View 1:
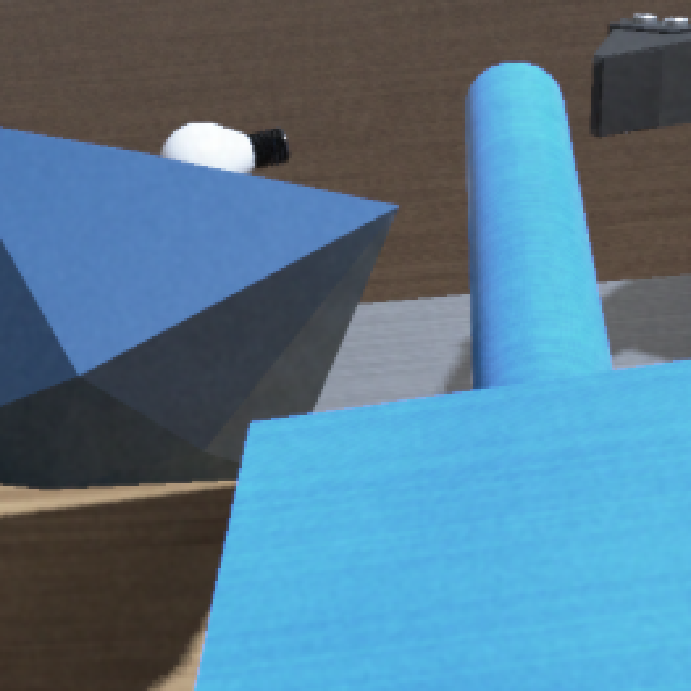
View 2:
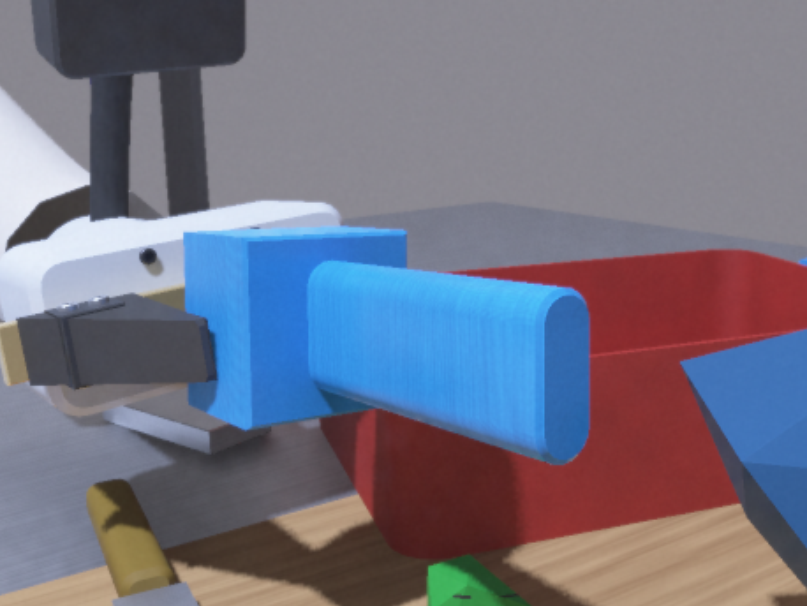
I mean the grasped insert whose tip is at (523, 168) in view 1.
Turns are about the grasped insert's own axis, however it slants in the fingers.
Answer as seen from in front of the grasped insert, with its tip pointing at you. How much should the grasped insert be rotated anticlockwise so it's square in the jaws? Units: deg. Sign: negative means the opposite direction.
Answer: 8.7
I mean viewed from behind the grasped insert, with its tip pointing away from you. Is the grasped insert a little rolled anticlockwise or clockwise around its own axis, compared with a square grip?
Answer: Anticlockwise
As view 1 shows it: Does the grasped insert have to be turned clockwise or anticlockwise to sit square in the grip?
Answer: Clockwise
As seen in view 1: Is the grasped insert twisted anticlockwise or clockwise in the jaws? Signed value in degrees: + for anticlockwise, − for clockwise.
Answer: 8.7
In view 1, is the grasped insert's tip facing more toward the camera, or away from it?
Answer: Away
